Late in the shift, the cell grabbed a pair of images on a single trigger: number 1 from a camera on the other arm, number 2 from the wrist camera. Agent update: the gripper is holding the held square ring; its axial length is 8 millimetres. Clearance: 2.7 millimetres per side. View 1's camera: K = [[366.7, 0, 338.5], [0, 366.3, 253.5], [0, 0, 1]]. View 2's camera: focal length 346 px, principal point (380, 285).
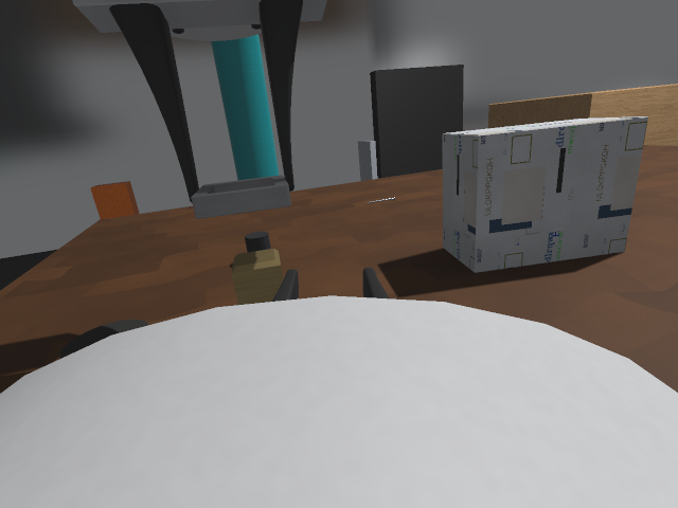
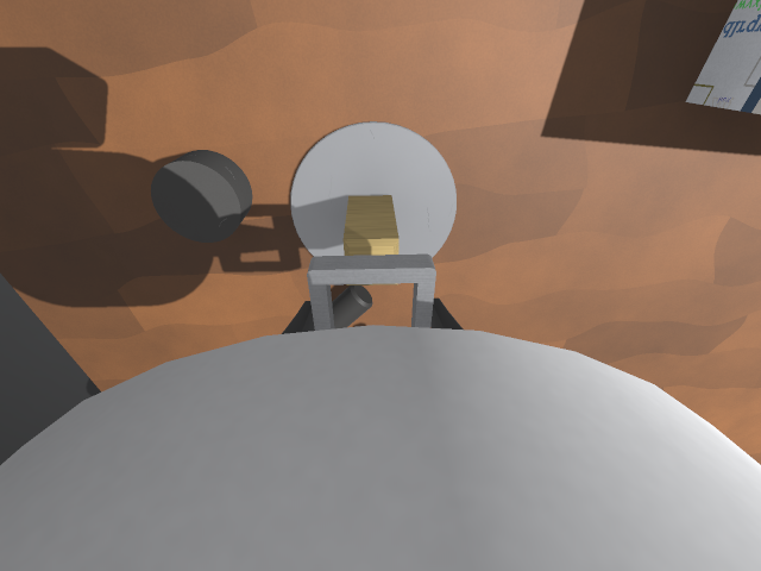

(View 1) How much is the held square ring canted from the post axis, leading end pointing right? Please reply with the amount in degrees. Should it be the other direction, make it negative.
0
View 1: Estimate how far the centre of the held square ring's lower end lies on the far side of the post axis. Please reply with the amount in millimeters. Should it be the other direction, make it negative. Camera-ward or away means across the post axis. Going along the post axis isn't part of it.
0.2
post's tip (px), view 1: (255, 256)
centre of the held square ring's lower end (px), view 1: (245, 204)
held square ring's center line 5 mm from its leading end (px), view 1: (243, 192)
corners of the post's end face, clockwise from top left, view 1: (237, 254), (273, 248), (275, 259), (235, 266)
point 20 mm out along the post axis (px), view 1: (247, 212)
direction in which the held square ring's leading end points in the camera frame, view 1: [0.10, 0.94, 0.34]
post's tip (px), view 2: (371, 265)
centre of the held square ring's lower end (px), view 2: (372, 303)
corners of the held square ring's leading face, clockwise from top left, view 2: (310, 255), (432, 253), (424, 342), (322, 345)
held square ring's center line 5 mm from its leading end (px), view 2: (372, 313)
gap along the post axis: 23.5 mm
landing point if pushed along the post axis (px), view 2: (371, 265)
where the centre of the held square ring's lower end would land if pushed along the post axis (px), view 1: (255, 256)
